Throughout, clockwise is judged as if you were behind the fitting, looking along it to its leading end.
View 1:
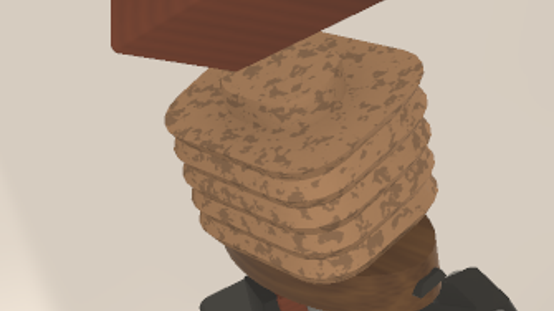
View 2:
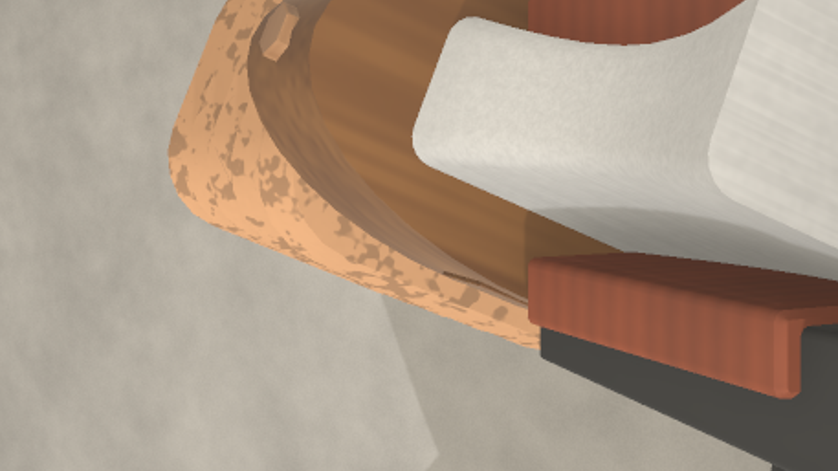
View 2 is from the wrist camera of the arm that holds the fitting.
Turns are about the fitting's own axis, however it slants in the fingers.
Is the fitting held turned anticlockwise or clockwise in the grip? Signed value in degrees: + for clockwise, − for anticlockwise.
23
